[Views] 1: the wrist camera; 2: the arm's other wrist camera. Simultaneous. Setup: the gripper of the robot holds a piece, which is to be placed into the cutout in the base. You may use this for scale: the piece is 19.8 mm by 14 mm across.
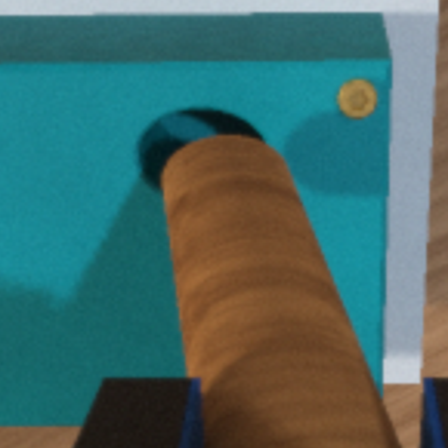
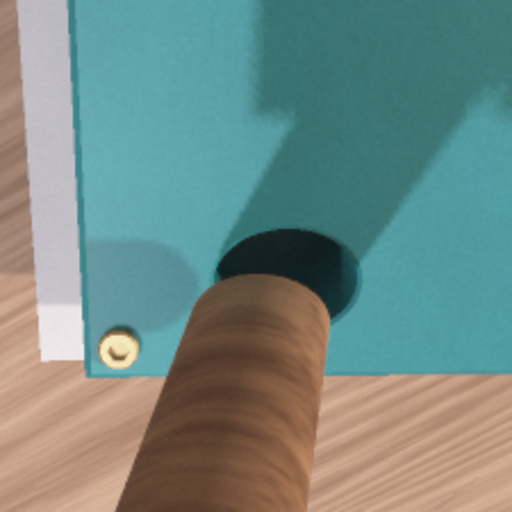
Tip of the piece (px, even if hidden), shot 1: [225, 177]
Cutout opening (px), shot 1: [203, 158]
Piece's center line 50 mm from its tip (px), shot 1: [262, 315]
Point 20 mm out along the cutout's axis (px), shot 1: [193, 201]
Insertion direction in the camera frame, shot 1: [0.00, -0.56, 0.83]
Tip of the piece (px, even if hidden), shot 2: [260, 319]
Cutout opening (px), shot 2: [285, 283]
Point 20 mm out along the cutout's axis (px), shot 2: [296, 330]
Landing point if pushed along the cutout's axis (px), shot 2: [255, 291]
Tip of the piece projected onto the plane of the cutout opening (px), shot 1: [230, 150]
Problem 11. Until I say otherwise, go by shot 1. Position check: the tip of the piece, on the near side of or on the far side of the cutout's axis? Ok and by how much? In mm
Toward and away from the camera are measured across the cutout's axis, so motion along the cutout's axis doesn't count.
Near side, 2 mm
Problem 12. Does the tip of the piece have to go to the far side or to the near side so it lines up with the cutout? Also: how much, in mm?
Far side, 2 mm
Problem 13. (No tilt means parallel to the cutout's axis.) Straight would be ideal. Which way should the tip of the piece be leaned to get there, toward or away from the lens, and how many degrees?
Toward the lens, 3°
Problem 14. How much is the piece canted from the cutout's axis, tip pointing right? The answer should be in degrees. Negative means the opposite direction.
-8
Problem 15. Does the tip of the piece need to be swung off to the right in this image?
Yes.
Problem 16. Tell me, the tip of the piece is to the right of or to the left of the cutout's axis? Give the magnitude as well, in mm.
Right, 4 mm
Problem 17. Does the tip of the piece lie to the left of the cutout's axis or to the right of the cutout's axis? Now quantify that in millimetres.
Right, 4 mm
